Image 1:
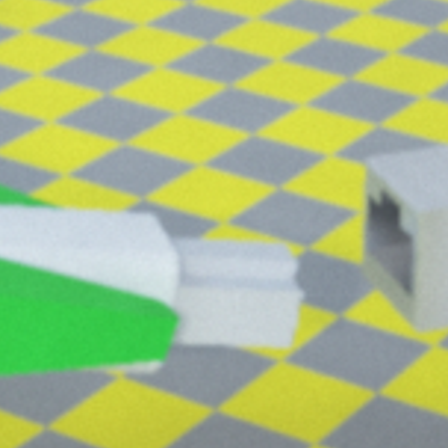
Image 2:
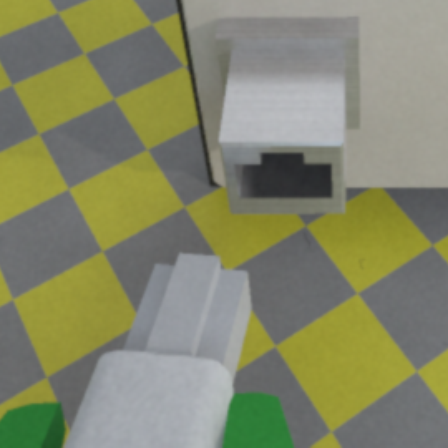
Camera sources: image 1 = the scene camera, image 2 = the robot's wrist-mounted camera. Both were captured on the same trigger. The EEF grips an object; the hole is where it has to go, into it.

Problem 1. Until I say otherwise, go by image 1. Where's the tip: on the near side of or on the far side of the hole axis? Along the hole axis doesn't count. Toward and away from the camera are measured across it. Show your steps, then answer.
Image 1: tip at (283, 297), hole at (389, 244)
Image 2: tip at (204, 284), hole at (284, 181)
Let g be the gap along the axis, d the offset away from image 1's camera, and s the offset downward in image 1
s ≈ 3.8 mm
In image 1 it looks 12.9 mm out along the axis: 0.92 g + 0.39 d = 12.9
In image 2 it looks -9.1 mm across the axis (right is positive): -0.82 d + 0.57 s = -9.1
Solving: g = 8.2 mm, d = 13.7 mm
Answer: Far side

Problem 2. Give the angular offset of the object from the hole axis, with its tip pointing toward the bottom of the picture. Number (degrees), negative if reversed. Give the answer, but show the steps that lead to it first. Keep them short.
Tip at (283, 297)
10 mm back along its center line: (199, 294)
If it were straight, that would be at (201, 312)
The difference has a component of 18.5 px toward the top of the picture
At about 9.08 px/mm, that's 18.5 / 9.08 = 2.0 mm
Its tail end leans asin(2.0 / 10) = 12° that way, so its tip points toward the bottom of the picture
Answer: 12
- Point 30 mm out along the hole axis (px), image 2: (267, 430)
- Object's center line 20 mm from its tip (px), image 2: (157, 435)
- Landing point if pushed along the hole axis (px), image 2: (212, 227)
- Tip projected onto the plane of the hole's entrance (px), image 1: (350, 285)

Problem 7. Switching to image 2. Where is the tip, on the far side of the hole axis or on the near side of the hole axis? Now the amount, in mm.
Far side, 11.2 mm

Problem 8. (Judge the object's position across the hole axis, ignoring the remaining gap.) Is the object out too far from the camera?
Yes
